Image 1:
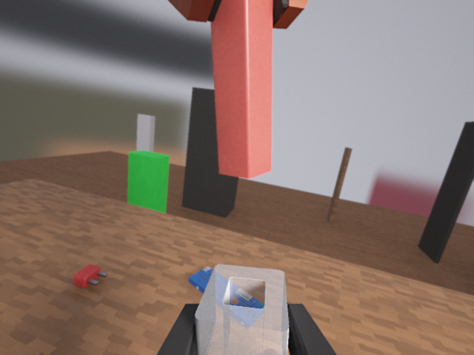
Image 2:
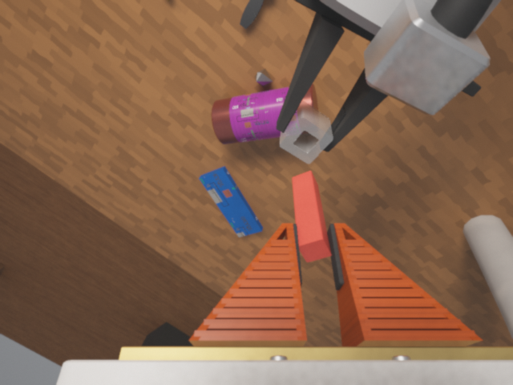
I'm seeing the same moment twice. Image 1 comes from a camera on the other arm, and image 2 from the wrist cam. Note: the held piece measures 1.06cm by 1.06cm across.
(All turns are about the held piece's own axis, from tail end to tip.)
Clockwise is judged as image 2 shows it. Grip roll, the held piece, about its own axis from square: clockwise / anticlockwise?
Anticlockwise
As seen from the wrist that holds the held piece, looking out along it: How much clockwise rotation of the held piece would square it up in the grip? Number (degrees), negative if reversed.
27
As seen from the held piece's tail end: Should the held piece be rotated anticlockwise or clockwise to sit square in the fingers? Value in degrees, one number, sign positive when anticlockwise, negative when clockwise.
-27
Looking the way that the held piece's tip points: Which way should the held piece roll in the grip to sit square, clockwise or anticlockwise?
Clockwise
